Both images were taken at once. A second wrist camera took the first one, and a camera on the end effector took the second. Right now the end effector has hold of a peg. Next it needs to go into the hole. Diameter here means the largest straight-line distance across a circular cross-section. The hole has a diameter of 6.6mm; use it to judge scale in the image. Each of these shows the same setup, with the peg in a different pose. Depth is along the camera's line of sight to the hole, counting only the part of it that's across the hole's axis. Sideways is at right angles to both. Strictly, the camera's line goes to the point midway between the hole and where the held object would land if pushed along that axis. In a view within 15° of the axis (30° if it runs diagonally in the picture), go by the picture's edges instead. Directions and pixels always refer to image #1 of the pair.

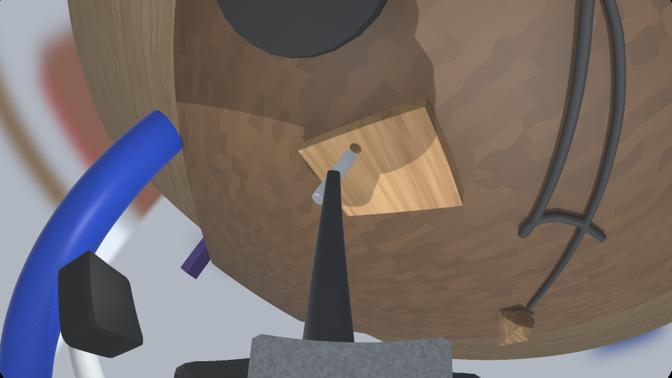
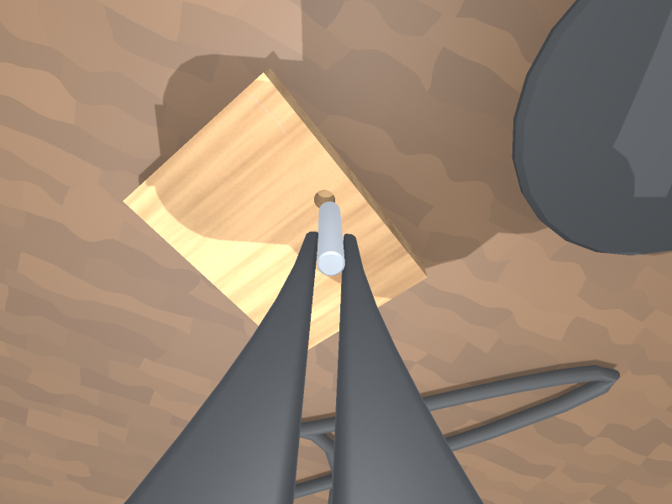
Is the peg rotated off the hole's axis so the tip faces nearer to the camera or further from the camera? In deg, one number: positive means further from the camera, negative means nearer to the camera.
2
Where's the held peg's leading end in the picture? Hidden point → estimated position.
(350, 155)
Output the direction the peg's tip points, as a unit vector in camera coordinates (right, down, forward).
[0.45, -0.64, 0.62]

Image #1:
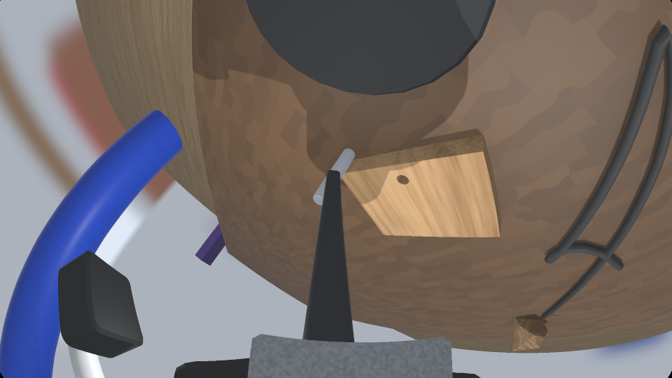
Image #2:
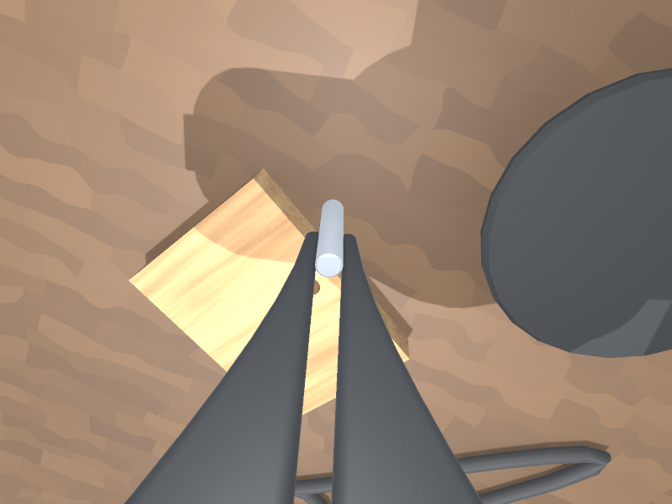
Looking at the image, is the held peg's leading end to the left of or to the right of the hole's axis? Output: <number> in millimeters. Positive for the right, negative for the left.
-29.7
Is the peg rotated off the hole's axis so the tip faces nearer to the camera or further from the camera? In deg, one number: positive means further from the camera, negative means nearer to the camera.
5
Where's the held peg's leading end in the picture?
(349, 153)
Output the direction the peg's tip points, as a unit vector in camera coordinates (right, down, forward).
[0.42, -0.68, 0.60]
